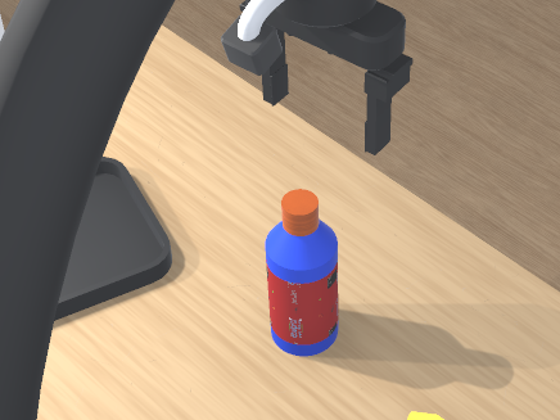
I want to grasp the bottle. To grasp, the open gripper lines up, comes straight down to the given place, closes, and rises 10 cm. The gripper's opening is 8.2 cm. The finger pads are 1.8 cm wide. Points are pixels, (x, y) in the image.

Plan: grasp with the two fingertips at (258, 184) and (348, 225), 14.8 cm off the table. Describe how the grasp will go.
It's held firmly, and lifts cleanly.
